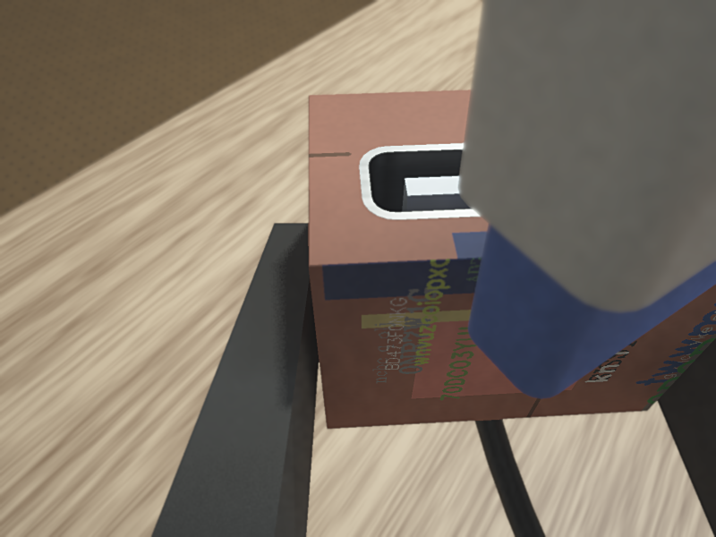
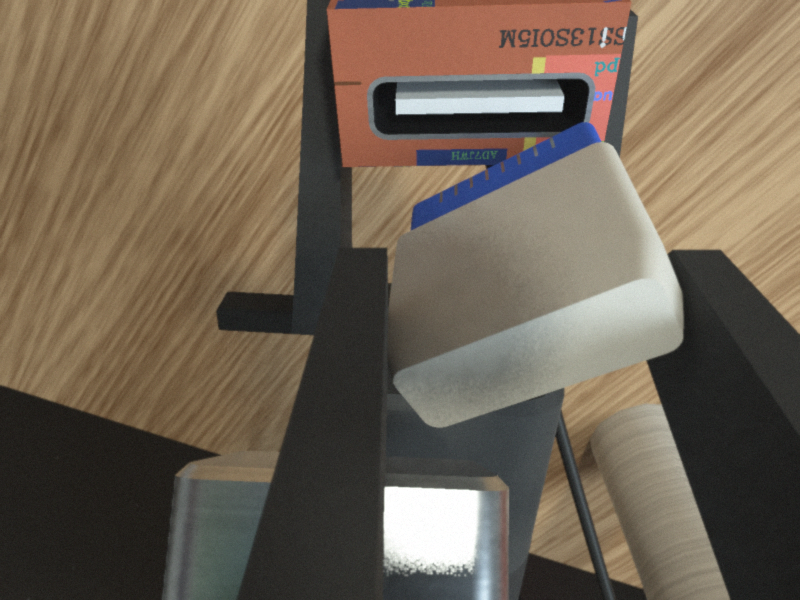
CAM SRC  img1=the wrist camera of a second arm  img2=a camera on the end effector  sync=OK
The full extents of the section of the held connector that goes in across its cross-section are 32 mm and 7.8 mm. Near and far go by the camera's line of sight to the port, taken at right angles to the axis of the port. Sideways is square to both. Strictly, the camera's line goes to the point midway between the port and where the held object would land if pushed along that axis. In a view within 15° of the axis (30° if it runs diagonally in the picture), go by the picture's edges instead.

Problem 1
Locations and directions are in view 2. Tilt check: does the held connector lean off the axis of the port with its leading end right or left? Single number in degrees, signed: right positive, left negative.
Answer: 1
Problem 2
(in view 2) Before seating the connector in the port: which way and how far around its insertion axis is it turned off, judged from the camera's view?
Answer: counterclockwise 29°
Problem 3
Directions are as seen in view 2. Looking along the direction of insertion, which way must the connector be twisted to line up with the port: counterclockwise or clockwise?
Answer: clockwise
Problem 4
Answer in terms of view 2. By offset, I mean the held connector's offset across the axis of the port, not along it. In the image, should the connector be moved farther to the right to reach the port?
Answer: No
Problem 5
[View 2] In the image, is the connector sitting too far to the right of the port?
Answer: Yes
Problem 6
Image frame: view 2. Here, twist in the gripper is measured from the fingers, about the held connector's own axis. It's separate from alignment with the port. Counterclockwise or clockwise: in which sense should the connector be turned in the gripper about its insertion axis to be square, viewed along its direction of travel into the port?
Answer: Clockwise
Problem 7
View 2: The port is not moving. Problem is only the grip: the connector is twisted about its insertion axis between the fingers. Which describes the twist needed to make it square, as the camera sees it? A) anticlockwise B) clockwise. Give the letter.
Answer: B
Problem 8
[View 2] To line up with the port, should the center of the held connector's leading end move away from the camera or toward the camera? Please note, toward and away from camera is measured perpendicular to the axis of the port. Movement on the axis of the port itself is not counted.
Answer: toward
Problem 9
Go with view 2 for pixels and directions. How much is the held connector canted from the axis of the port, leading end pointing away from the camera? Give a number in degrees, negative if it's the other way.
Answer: 2
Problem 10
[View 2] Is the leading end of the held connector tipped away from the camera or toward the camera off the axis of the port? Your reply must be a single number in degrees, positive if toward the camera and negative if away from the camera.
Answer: -2
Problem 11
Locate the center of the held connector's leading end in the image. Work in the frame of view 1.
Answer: (650, 265)
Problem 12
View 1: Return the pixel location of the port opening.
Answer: (542, 174)
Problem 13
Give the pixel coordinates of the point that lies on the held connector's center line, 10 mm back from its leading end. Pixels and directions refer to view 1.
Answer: (708, 162)
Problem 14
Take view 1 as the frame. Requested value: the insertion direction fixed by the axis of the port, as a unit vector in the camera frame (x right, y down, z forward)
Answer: [0.00, 0.63, 0.78]
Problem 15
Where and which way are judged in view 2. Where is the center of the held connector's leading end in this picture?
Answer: (504, 184)
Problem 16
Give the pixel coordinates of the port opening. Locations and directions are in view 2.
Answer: (479, 107)
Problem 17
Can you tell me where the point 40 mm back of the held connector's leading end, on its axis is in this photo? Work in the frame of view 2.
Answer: (529, 350)
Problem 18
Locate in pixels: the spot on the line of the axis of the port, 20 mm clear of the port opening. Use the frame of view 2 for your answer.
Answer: (490, 170)
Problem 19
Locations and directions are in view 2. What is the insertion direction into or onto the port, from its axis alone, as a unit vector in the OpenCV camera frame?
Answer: [0.03, -0.64, 0.77]
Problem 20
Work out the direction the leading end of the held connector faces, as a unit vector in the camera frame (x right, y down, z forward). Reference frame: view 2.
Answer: [0.07, -0.62, 0.78]
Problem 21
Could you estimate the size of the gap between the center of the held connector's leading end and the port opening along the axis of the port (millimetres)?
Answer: 1.4 mm
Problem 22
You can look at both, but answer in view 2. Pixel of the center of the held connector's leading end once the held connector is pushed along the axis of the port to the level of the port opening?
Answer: (503, 179)
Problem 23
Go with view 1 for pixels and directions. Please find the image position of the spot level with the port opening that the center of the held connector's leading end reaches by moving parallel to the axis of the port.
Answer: (643, 276)
